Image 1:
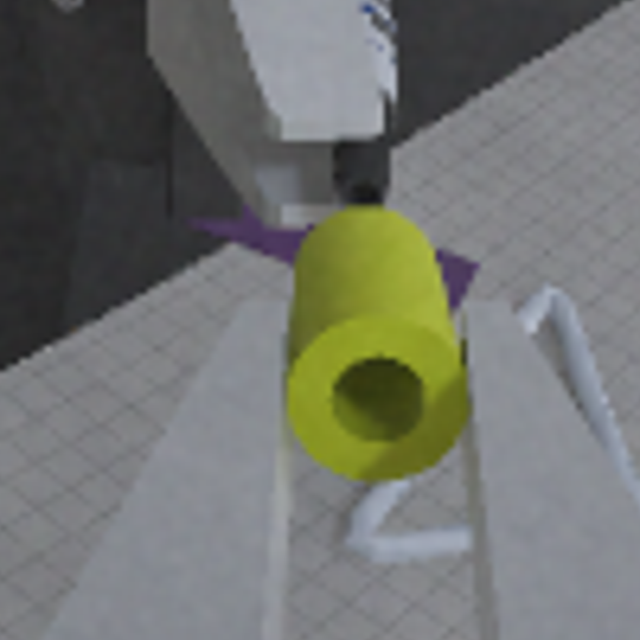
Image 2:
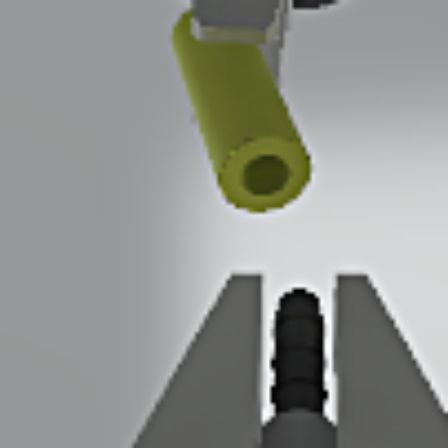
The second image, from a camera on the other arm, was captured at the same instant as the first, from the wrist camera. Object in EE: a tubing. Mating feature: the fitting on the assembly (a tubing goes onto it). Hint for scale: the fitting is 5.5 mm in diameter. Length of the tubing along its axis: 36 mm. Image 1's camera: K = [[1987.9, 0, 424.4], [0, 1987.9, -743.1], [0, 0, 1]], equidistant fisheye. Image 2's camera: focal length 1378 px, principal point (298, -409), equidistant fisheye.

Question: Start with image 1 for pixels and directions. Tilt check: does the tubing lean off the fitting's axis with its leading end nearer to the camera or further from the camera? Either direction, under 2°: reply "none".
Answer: Further

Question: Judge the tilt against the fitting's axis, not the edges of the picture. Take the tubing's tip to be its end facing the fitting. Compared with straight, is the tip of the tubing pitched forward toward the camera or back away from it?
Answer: The tip is pitched back away from the camera.

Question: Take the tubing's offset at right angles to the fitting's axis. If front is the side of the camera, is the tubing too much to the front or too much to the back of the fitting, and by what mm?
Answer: Too much to the front, 3.9 mm.

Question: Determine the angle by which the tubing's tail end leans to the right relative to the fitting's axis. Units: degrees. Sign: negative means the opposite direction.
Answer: 0.8
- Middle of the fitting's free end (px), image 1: (363, 195)
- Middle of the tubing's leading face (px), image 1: (366, 273)
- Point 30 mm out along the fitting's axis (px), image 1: (367, 349)
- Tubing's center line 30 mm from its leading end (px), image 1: (376, 374)
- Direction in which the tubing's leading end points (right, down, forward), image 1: [-0.05, 0.28, 0.96]
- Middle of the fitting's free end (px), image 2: (298, 304)
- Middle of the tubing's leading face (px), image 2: (265, 175)
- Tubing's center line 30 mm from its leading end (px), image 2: (218, 56)
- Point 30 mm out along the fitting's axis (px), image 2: (298, 149)
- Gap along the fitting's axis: 24.1 mm
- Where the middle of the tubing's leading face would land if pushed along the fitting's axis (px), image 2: (260, 303)
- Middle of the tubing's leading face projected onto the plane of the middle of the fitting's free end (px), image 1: (363, 157)
